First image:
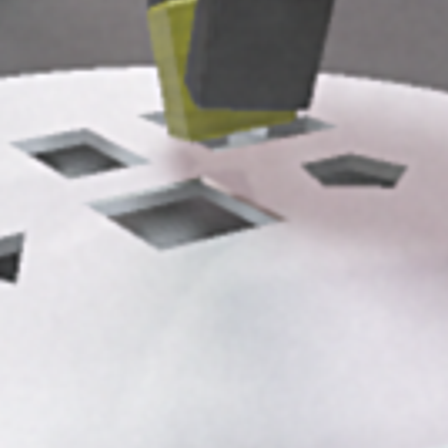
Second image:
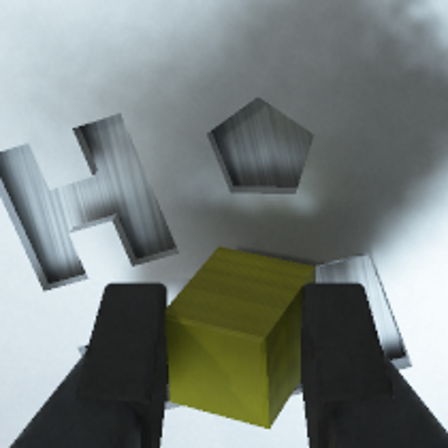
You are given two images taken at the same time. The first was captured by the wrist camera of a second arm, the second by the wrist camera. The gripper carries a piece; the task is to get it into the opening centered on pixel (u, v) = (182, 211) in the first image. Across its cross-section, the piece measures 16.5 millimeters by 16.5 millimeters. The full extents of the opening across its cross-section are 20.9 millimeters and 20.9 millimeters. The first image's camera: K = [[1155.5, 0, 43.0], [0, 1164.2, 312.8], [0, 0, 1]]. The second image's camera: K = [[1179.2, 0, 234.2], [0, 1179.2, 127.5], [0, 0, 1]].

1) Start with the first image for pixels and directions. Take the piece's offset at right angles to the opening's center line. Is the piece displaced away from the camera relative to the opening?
Yes

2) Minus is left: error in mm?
6.8 mm

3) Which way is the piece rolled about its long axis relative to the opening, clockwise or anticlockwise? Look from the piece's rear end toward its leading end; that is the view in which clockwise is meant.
clockwise

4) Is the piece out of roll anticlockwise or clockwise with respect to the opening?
clockwise

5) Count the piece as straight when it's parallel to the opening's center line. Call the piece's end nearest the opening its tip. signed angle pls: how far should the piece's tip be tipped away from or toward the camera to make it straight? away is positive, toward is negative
+12.9°

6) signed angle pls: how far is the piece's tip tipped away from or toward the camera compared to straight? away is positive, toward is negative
-12.9°

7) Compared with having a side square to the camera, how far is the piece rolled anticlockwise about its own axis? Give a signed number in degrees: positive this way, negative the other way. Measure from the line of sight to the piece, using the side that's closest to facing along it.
13.1

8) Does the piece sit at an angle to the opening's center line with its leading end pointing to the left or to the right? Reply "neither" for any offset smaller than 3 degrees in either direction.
right
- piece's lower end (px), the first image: [230, 130]
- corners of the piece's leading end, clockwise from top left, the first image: [172, 138], [265, 118], [293, 121], [192, 142]
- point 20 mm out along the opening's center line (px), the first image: [185, 78]
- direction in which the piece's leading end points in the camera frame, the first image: [0.19, 0.96, 0.20]
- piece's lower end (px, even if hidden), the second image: [269, 298]
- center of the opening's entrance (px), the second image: [329, 326]
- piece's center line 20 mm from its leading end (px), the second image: [215, 372]
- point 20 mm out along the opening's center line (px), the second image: [315, 389]
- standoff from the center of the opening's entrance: 9.1 mm
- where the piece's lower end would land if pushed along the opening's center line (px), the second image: [277, 272]
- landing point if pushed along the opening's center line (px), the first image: [228, 186]
